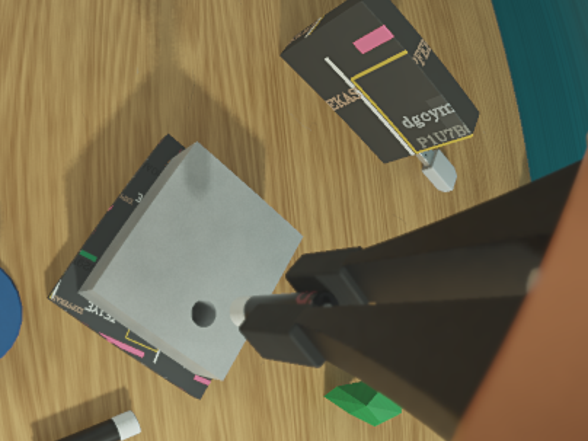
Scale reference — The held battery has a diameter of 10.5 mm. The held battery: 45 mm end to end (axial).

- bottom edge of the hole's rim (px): (203, 327)
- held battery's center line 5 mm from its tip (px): (250, 311)
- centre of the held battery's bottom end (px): (242, 311)
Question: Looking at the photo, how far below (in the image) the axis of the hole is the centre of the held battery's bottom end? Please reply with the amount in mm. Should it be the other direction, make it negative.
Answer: -0.5
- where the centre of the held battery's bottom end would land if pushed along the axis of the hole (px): (202, 312)
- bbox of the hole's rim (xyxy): [191, 299, 216, 327]
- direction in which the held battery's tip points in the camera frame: [-0.53, 0.06, 0.85]
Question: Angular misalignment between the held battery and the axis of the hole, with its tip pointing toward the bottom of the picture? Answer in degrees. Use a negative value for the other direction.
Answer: 0
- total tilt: 0°
